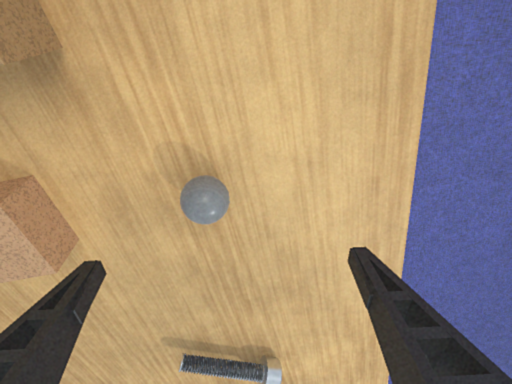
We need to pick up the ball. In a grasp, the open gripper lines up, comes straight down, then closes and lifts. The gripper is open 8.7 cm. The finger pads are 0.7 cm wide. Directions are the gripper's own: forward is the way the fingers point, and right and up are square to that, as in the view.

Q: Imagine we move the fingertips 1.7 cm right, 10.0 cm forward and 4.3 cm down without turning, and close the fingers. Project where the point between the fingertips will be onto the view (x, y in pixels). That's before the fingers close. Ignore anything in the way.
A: (262, 198)

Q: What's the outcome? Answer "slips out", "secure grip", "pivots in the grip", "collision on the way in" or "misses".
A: collision on the way in
